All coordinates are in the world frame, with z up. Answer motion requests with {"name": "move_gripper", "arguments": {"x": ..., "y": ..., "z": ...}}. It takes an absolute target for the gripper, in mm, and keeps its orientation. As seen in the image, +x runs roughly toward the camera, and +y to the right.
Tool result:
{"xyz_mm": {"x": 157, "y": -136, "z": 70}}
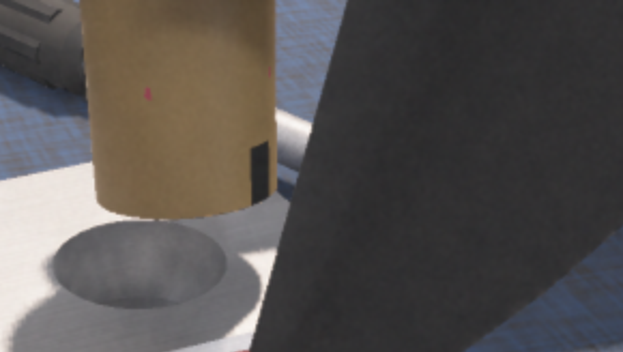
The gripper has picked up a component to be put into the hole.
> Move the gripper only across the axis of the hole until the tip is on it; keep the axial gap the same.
{"name": "move_gripper", "arguments": {"x": 156, "y": -143, "z": 70}}
